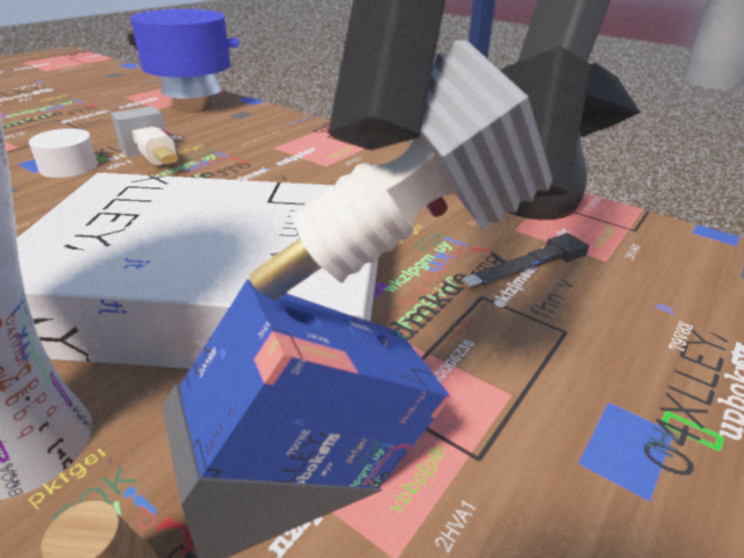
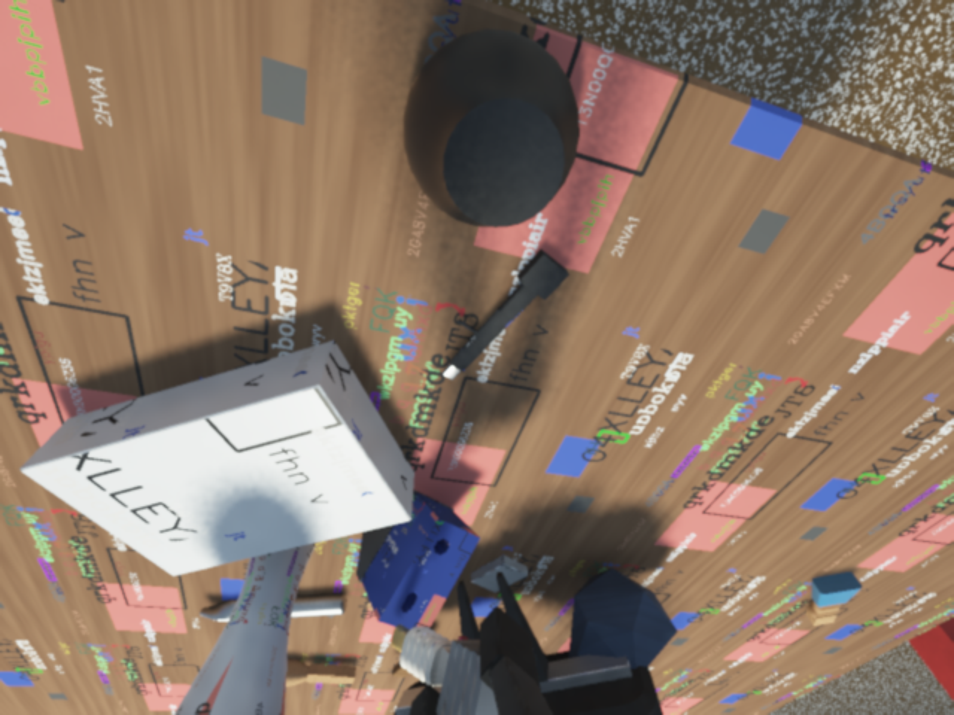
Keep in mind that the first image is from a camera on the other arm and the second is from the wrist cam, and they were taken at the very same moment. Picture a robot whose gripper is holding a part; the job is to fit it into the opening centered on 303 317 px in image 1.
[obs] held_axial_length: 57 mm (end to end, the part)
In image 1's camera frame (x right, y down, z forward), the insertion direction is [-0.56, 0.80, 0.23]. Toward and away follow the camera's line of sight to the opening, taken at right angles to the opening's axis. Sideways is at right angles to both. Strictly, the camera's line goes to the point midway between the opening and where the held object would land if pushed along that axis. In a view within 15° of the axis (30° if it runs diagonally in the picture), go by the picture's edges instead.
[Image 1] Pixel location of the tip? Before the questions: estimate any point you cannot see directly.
(262, 287)
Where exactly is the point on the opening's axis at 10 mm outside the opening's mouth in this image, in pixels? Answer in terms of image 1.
(328, 280)
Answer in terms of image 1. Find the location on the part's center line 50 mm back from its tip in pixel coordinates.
(476, 136)
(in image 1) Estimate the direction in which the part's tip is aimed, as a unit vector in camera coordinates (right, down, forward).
[-0.82, 0.56, 0.14]
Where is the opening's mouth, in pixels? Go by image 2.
(409, 602)
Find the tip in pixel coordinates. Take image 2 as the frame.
(396, 635)
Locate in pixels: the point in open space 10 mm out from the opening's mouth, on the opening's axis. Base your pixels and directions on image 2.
(417, 616)
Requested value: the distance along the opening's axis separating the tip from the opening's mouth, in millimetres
4 mm
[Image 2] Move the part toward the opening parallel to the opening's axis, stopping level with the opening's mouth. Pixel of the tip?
(394, 629)
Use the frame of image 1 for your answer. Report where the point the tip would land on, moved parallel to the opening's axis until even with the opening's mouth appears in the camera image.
(253, 301)
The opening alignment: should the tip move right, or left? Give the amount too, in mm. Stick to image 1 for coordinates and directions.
right, 10 mm
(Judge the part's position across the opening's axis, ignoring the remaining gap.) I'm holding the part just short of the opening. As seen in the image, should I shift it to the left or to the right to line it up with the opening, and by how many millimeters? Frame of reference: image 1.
To the right, 10 mm
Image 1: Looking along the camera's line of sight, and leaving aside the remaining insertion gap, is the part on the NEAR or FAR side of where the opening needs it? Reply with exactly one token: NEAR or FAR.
NEAR
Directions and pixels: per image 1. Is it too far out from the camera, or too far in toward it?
Too far in toward the camera, 7 mm.
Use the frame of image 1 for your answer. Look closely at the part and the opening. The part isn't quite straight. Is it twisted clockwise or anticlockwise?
anticlockwise
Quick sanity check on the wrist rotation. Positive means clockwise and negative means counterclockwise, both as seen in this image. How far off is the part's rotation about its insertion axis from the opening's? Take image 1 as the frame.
-8°
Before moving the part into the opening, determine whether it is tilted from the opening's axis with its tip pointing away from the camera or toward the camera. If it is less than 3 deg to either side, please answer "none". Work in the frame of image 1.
none
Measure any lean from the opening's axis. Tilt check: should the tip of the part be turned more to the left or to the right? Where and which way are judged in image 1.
right
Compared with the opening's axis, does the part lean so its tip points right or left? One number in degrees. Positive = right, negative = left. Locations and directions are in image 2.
-21
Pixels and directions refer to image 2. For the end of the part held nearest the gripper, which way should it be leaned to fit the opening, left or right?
left
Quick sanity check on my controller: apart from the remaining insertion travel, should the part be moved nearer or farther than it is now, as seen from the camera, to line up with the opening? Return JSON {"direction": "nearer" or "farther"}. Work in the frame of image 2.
{"direction": "nearer"}
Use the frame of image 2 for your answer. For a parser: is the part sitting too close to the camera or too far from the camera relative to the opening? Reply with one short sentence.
It is too far from the camera.
